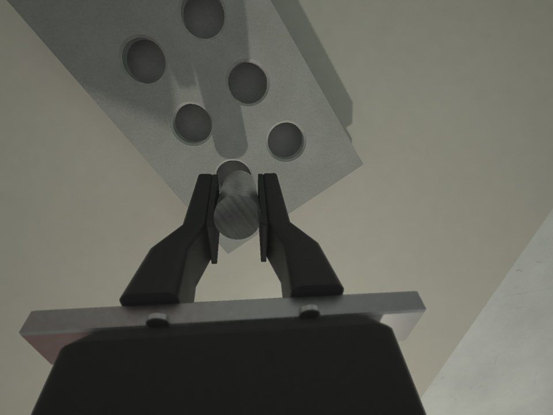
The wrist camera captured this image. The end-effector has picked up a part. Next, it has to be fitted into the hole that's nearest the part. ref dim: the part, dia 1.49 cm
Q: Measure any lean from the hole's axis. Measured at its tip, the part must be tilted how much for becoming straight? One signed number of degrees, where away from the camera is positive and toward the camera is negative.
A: -4°
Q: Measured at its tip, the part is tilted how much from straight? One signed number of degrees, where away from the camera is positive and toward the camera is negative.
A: +4°
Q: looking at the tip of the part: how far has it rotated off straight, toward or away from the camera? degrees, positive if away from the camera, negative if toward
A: +4°
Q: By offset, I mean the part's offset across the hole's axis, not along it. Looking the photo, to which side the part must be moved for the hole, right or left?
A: Left
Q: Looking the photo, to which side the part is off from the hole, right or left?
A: Right
